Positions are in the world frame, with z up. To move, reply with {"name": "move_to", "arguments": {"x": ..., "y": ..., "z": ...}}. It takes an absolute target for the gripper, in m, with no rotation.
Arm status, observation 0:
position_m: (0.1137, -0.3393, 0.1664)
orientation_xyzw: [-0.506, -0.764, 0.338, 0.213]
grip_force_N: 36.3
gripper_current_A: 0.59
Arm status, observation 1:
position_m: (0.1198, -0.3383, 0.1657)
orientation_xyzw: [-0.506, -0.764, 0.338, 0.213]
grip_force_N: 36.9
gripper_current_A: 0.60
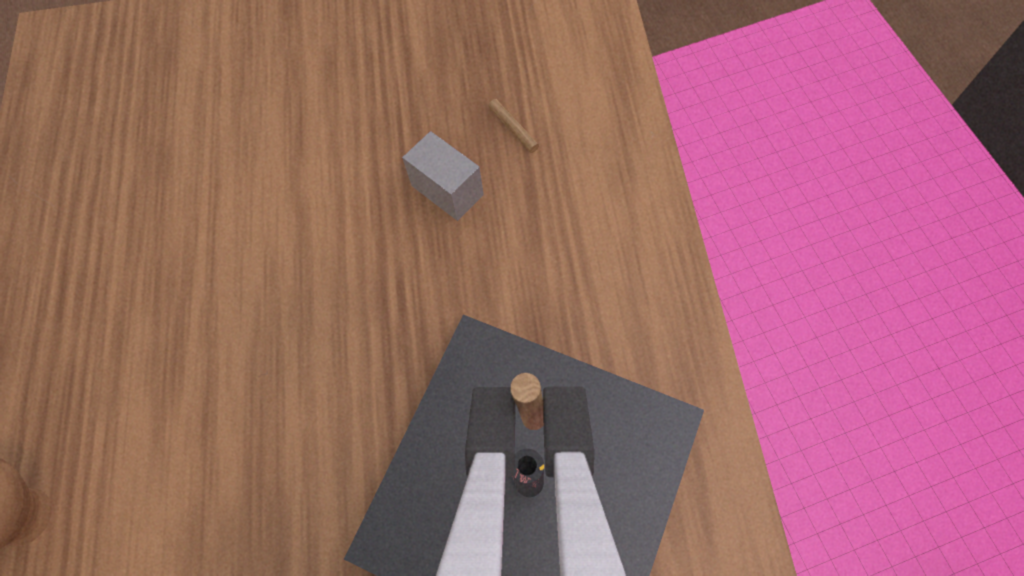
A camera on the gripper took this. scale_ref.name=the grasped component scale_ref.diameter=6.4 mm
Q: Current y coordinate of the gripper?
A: -0.3383
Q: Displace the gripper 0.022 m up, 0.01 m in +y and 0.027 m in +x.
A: {"name": "move_to", "arguments": {"x": 0.1468, "y": -0.3283, "z": 0.1877}}
